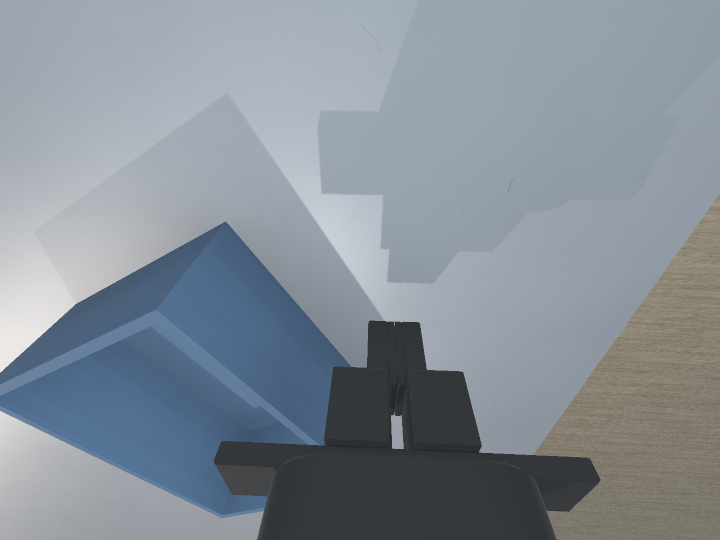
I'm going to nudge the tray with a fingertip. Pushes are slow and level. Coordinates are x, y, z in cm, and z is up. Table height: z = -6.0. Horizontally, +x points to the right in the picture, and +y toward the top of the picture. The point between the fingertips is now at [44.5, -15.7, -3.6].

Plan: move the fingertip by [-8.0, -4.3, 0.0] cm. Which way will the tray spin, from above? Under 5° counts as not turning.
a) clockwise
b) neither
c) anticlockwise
b

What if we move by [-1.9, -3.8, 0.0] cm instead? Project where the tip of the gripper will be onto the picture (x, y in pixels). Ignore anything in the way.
[347, 391]

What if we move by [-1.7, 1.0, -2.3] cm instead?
[353, 283]

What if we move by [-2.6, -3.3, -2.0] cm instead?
[337, 350]
